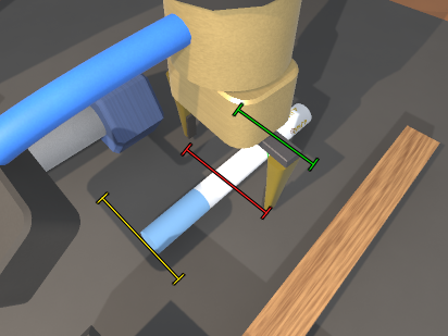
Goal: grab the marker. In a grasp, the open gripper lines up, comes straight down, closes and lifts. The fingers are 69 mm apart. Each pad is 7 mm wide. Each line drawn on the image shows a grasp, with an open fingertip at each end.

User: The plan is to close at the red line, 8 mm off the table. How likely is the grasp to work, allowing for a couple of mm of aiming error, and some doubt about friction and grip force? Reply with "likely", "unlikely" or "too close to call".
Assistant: likely
